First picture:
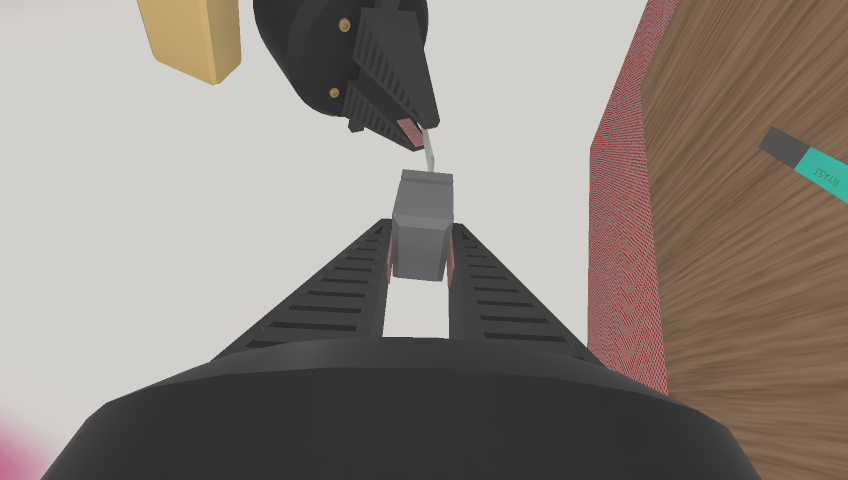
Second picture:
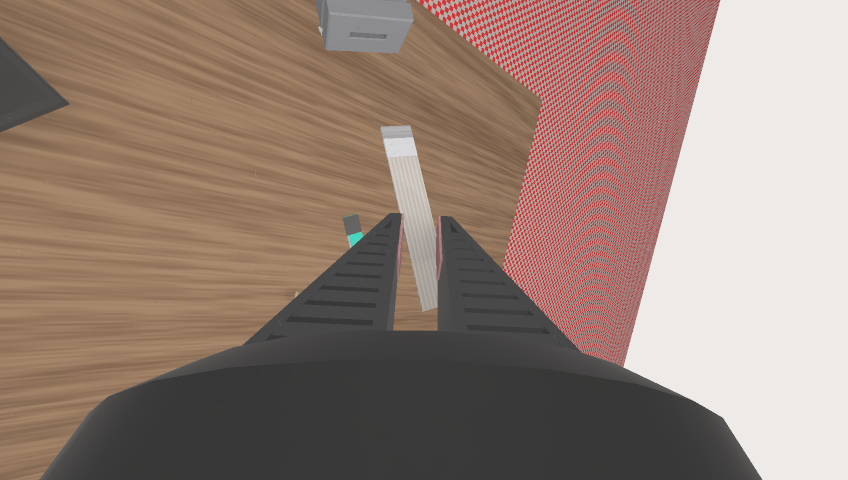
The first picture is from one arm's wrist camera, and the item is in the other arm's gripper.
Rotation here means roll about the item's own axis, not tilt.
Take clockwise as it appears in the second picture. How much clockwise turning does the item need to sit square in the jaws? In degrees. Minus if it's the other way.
-17
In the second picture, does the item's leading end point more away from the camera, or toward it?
away
